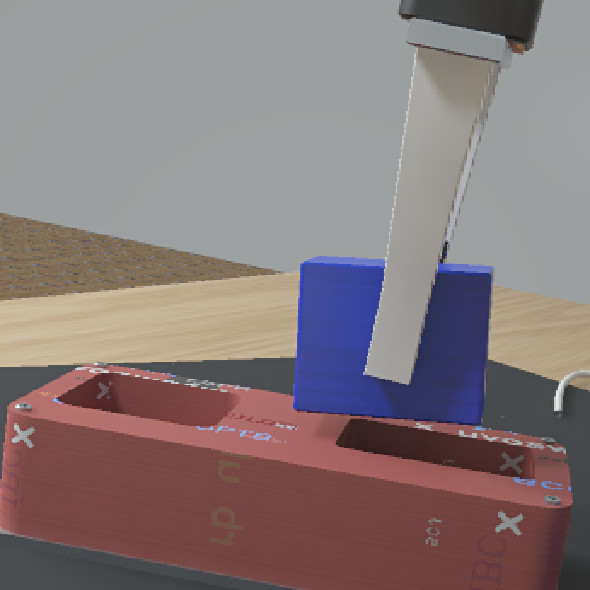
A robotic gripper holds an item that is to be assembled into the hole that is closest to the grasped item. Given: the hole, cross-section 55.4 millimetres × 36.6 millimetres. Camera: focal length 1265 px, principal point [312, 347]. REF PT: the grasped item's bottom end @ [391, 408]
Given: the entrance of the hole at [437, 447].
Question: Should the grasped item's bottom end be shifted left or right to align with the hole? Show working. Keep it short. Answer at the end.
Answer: Leading end at [391, 408], hole at [437, 447]
Gap along the axis ≈ 9.2 mm
Pushed straight in, it lands at [387, 439]
Its miss has a component of 51.3 px left
Scale that way ≈ 3.51 px/mm
Offset = 51.3 / 3.51 = 14.6 mm
Answer: Right
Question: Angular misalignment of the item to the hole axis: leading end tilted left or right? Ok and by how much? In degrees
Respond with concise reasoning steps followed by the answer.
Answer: Leading end at [391, 408]
10 mm back along its center line: [393, 374]
If it were straight, that would be at [396, 374]
The difference has a component of 3.2 px left
At about 3.54 px/mm, that's 3.2 / 3.54 = 0.9 mm
Its top leans asin(0.9 / 10) = 5° that way, so its leading end points right
Answer: 5° right
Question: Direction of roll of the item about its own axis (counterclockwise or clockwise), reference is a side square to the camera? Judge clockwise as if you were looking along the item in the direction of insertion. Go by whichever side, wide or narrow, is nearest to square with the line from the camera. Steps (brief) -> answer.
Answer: Across its leading end, its midline runs from [304, 401] to [480, 415]
Square to the camera, that would run from [303, 403] to [480, 414]
So it's rolled about 5° clockwise
Answer: Clockwise
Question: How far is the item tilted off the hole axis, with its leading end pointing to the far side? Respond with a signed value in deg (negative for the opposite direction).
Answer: -3
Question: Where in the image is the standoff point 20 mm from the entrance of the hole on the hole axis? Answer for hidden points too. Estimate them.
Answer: [448, 379]
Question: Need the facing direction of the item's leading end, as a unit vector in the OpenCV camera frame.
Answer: [-0.05, 0.99, 0.13]
